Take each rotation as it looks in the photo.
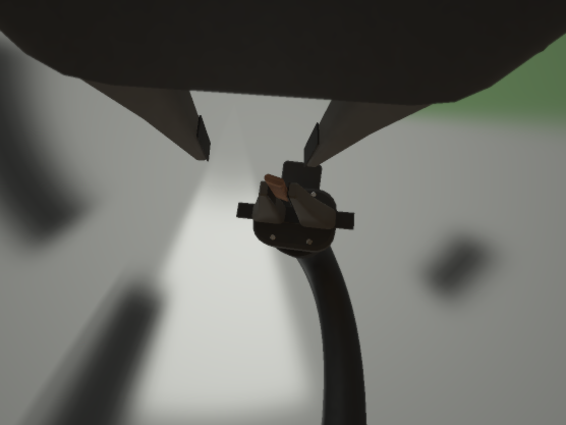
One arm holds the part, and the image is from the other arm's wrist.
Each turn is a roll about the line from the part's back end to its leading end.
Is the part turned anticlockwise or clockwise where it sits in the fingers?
clockwise

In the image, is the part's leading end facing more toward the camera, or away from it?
toward

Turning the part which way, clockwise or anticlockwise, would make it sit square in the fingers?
anticlockwise
